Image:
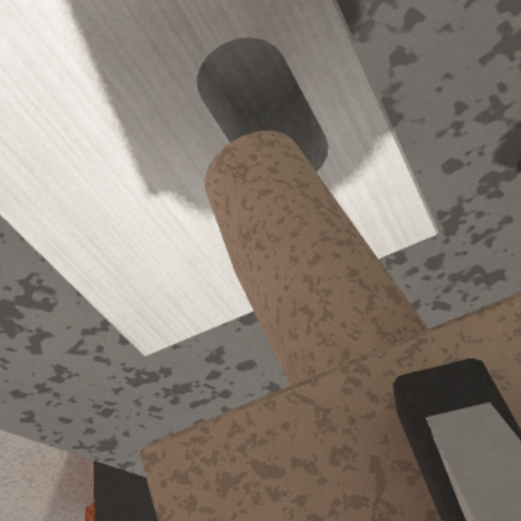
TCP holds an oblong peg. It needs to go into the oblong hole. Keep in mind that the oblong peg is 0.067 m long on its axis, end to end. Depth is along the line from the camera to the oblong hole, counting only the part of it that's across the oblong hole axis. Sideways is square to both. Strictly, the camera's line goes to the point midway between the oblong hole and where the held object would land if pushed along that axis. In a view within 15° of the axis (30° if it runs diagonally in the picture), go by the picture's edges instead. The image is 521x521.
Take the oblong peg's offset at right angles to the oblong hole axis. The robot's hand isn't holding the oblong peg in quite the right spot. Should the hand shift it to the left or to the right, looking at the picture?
It should shift it to the right.
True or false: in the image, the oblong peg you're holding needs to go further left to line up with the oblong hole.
False
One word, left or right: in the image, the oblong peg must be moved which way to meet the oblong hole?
right
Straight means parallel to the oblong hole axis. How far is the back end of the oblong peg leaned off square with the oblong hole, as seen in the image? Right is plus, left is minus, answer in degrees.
10°
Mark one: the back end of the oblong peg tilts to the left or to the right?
right
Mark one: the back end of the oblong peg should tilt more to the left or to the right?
left
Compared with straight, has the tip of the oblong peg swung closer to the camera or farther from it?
closer
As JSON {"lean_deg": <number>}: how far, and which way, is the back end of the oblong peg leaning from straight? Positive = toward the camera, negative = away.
{"lean_deg": -5}
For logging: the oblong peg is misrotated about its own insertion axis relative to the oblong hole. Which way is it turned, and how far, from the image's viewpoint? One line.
clockwise 13 degrees
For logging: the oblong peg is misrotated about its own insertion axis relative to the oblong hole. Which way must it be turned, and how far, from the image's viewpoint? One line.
counterclockwise 13 degrees
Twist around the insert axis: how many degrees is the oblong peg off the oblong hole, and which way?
13°, clockwise
